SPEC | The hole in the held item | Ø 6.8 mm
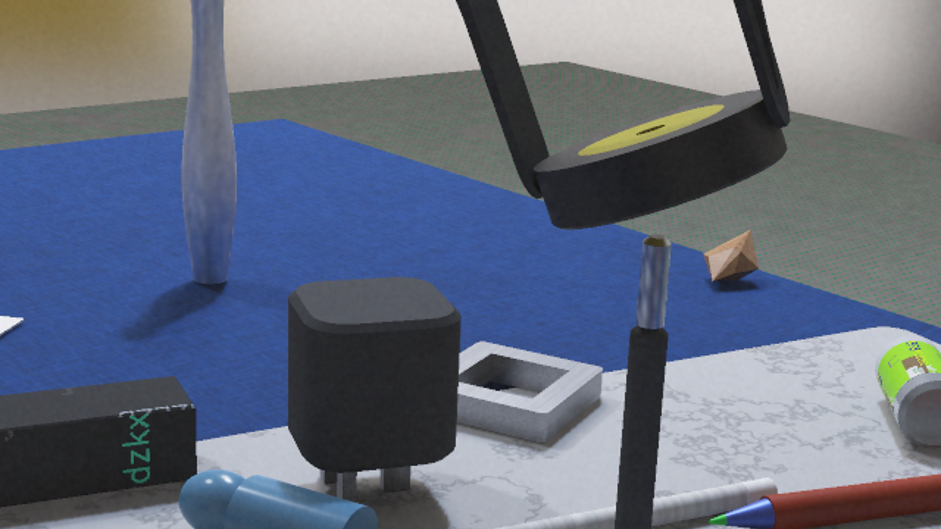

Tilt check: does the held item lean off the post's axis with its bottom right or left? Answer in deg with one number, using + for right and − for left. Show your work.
Bottom at (669, 187)
10 mm back along its center line: (655, 145)
If it were straight, that would be at (673, 143)
The difference has a component of 17.5 px left
At about 4.57 px/mm, that's 17.5 / 4.57 = 3.8 mm
Its back end leans asin(3.8 / 10) = 22° that way, so its bottom points right
=> +22
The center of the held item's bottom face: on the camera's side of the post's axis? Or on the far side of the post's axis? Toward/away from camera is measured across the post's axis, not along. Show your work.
Bottom at (669, 187), post at (657, 236)
Gap along the axis ≈ 10.3 mm
Pushed straight on, it lands at (665, 232)
Its miss has a component of 4.1 px away from the camera
Scale that way ≈ 1.2 px/mm
Offset = 4.1 / 1.2 = 3.4 mm
=> Far side
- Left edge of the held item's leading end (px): (553, 224)
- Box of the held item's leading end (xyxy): [553, 147, 787, 231]
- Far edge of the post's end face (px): (657, 234)
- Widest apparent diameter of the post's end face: 16 px
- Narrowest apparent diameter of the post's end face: 4 px
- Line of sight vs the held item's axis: 81 deg
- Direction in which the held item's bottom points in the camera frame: [0.32, 0.93, 0.19]
